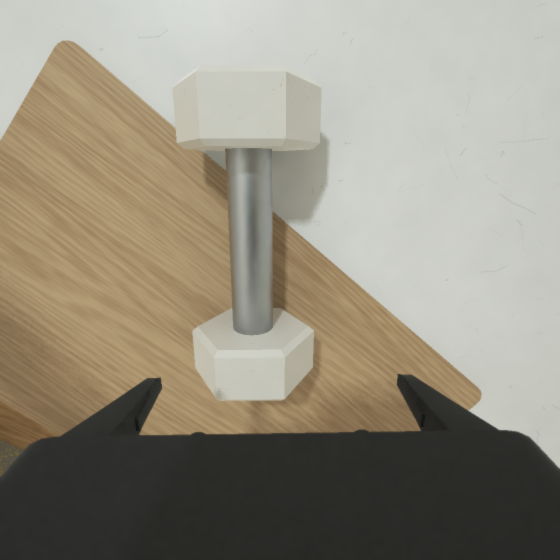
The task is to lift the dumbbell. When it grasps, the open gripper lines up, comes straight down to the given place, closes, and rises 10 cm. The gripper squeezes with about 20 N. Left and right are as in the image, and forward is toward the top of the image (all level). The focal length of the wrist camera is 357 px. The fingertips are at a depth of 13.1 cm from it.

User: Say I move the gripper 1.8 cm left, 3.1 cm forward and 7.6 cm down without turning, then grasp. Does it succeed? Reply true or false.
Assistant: false

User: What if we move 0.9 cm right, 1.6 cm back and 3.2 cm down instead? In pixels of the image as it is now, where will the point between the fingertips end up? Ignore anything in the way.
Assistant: (299, 370)

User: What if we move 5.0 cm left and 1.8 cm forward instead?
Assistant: (135, 336)

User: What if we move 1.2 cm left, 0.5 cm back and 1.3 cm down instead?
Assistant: (248, 372)

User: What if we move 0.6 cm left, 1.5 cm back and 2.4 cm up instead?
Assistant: (262, 464)

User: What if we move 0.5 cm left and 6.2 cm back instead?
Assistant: (267, 509)

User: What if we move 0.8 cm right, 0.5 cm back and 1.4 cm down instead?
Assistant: (298, 370)
